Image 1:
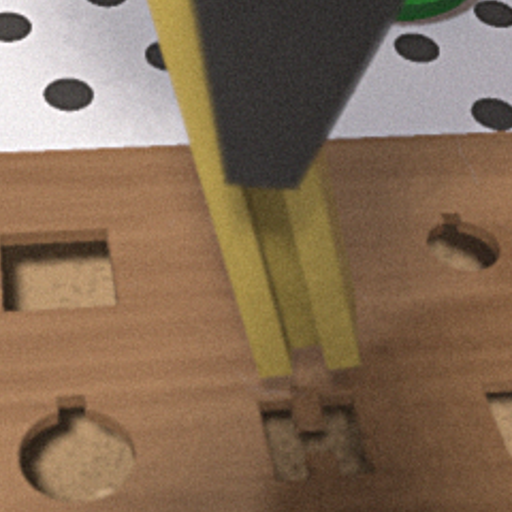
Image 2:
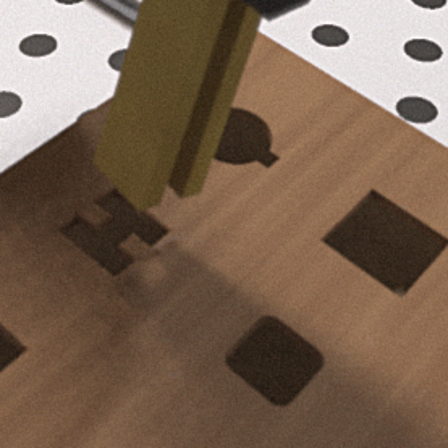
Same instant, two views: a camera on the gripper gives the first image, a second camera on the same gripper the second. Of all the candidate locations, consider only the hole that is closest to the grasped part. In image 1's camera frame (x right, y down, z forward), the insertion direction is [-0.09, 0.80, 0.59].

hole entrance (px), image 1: [316, 434]
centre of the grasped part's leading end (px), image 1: [309, 336]
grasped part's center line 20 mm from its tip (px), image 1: [275, 204]
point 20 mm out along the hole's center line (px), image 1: [340, 305]
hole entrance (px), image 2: [114, 229]
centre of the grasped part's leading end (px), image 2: [145, 181]
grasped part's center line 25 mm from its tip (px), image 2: [197, 21]
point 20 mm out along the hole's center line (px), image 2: [121, 130]
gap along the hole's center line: 11.9 mm
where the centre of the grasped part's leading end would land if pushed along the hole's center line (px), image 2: [140, 238]
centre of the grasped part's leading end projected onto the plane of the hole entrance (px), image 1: [296, 410]

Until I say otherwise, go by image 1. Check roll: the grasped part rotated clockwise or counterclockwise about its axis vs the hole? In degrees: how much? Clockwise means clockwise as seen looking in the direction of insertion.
clockwise, 11°

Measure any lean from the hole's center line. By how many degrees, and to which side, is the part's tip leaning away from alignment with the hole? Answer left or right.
16 degrees, right

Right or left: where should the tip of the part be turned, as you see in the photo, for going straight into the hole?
left

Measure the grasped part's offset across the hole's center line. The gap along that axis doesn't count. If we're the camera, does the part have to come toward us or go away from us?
toward us

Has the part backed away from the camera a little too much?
Yes

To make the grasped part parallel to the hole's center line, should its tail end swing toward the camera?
no

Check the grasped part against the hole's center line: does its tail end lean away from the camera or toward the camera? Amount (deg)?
toward, 6°
